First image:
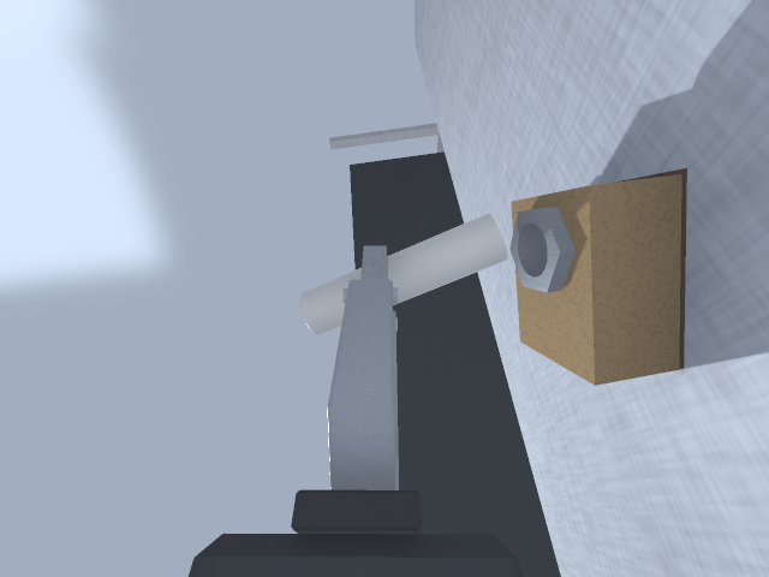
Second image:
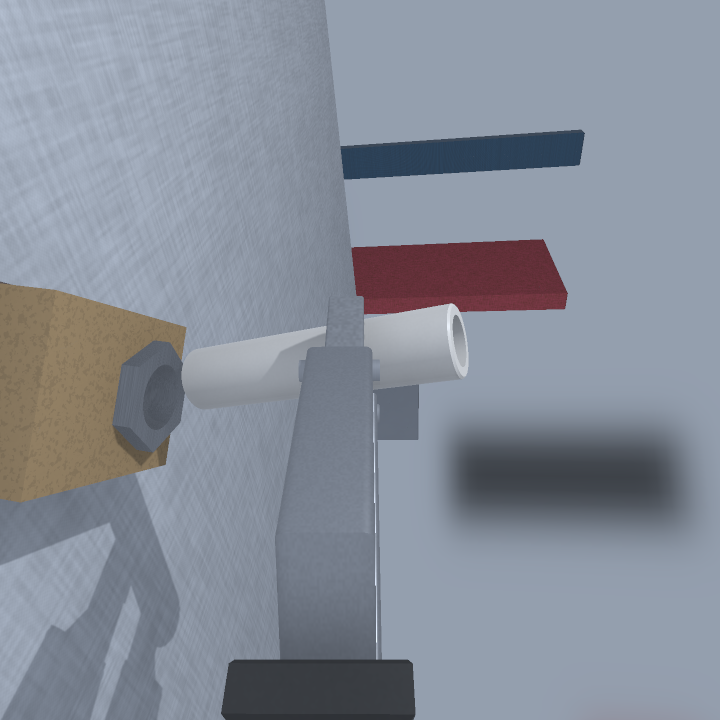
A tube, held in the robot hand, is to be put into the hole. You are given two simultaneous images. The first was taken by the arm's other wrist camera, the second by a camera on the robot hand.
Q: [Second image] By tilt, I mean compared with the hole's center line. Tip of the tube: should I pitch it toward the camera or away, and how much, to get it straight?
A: Toward, 17°
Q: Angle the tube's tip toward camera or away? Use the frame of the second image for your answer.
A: toward
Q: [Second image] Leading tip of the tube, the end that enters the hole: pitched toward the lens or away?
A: Away
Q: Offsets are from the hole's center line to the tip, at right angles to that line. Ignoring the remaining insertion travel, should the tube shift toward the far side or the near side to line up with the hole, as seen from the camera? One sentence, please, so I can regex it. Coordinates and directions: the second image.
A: It should shift toward the near side.
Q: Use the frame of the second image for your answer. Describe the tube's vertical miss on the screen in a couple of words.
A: Too far up
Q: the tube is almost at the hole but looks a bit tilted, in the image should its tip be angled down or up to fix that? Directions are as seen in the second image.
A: its tip should be angled up.
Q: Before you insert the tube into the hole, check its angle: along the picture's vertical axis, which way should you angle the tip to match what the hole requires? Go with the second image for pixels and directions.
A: Up
